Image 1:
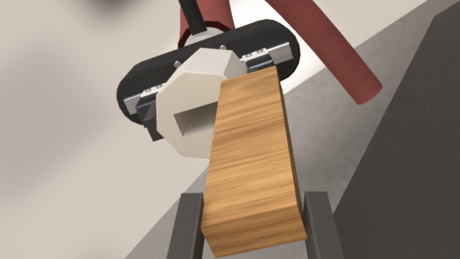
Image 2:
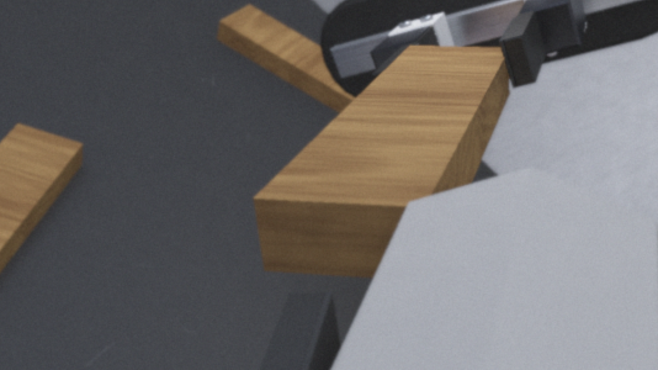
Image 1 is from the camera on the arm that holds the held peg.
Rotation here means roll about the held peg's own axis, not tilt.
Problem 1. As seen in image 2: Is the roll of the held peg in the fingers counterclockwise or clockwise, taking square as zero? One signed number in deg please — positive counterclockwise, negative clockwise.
-16

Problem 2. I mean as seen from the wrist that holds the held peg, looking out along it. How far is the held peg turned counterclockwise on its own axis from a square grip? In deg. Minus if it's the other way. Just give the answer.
16

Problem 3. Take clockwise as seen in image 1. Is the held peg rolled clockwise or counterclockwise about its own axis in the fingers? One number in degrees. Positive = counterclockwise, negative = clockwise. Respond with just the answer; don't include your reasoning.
16

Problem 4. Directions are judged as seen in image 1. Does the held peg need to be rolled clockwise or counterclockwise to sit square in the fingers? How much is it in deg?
16° clockwise
